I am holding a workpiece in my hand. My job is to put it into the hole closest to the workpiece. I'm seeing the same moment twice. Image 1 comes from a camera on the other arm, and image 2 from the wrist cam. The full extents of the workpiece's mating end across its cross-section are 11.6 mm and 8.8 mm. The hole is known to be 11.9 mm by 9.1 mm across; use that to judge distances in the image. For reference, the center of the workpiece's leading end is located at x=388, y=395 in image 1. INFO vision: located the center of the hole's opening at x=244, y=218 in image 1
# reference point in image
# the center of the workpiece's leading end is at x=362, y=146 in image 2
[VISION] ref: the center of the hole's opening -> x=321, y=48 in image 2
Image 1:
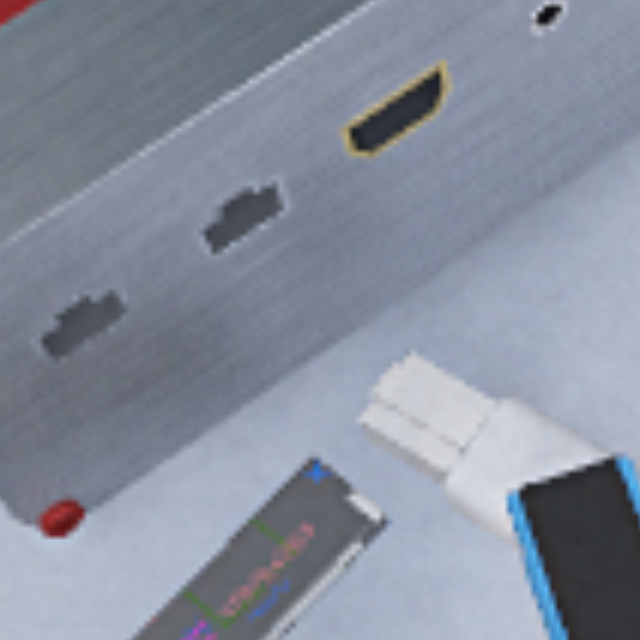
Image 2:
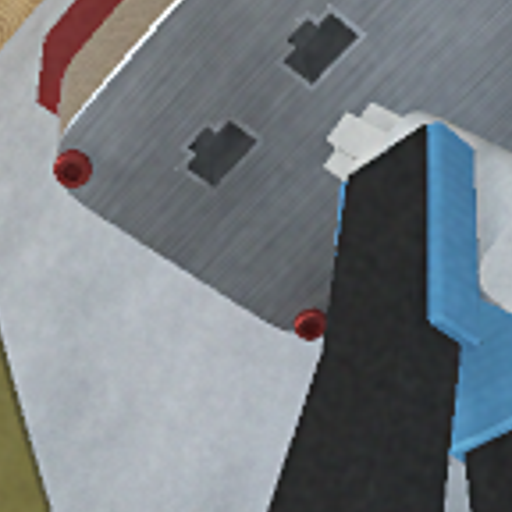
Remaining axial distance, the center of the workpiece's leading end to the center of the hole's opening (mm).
33.9 mm

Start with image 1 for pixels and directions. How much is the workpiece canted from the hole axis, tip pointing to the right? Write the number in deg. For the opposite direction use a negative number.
-18

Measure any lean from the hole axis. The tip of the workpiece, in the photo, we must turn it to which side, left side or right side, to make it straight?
right

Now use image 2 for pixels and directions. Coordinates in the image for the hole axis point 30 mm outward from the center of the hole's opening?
x=353, y=130

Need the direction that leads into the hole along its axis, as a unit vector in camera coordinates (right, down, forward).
[-0.26, -0.54, 0.80]

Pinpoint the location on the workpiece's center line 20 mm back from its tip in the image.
x=423, y=182

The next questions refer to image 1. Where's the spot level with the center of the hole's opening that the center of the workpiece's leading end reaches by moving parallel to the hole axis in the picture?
x=244, y=222

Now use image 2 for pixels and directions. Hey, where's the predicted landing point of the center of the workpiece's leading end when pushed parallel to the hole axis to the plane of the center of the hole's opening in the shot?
x=324, y=52

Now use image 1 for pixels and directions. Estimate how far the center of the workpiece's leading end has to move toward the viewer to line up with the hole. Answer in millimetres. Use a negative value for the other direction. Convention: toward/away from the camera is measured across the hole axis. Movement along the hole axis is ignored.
+0.9

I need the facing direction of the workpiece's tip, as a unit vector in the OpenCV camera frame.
[-0.84, -0.50, 0.20]

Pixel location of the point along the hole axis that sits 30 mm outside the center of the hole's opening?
x=370, y=371

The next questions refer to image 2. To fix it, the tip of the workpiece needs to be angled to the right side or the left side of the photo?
It needs to be angled to the right side.
